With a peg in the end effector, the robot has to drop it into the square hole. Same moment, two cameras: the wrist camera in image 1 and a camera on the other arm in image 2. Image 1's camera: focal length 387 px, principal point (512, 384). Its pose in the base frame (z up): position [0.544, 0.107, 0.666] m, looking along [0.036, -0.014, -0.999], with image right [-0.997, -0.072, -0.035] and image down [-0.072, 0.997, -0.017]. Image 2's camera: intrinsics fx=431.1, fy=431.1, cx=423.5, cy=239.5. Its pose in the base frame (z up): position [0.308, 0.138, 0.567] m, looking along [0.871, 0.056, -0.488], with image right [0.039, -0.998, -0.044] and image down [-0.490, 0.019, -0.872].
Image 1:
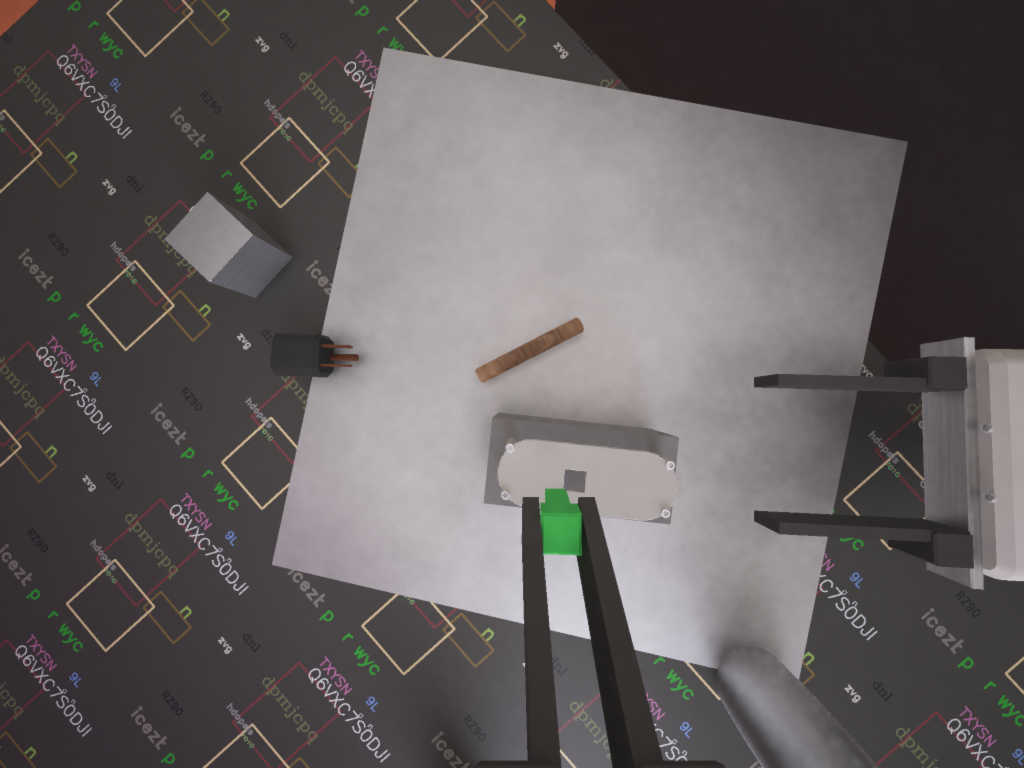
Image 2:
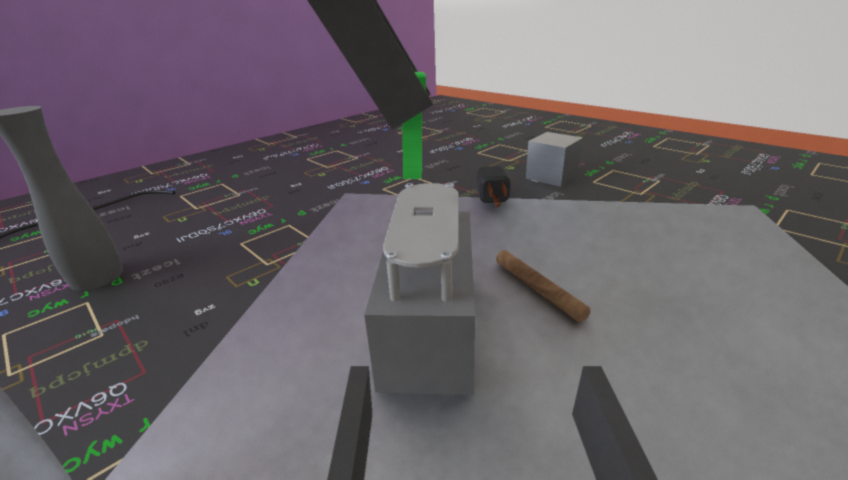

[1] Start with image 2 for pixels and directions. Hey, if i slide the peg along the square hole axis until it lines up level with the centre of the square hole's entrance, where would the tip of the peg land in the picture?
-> (414, 203)

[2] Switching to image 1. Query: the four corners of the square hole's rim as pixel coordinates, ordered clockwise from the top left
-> (565, 469), (586, 471), (584, 492), (563, 490)

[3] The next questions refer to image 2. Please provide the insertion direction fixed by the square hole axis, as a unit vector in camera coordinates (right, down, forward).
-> [0.04, 0.87, 0.49]

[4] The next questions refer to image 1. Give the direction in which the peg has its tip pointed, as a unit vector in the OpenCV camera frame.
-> [0.07, 0.07, 0.99]

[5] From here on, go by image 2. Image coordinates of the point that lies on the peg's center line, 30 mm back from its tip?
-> (411, 119)

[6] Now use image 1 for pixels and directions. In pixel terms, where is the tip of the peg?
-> (555, 499)

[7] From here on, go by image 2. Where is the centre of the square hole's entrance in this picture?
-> (423, 211)

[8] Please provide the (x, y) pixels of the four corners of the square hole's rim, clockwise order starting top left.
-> (414, 206), (433, 206), (432, 215), (412, 215)

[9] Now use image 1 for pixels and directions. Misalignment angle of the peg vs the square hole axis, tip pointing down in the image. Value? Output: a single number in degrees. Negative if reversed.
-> +3

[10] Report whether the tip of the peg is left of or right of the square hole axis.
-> left

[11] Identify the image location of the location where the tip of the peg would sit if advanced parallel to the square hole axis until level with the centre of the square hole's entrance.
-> (552, 490)

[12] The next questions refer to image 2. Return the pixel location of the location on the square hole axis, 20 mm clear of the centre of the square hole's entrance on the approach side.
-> (421, 175)

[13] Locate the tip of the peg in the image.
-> (412, 175)

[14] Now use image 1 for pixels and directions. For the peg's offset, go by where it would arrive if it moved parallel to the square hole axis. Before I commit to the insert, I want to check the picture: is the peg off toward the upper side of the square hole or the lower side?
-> It's off toward the lower side in the picture.

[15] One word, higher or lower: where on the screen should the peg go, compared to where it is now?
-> higher

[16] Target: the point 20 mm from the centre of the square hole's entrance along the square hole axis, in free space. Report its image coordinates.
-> (580, 491)

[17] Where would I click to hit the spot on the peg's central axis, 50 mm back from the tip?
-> (560, 533)

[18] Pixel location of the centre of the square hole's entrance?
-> (574, 480)

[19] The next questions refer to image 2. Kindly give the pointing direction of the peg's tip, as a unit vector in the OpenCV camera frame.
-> [-0.01, 0.89, 0.45]

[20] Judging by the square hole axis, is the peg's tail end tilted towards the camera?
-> no

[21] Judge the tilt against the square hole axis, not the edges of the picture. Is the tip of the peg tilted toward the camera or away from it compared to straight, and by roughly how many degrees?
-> Toward the camera, 2°

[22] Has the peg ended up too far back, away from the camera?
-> Yes

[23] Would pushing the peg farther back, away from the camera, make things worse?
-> Yes
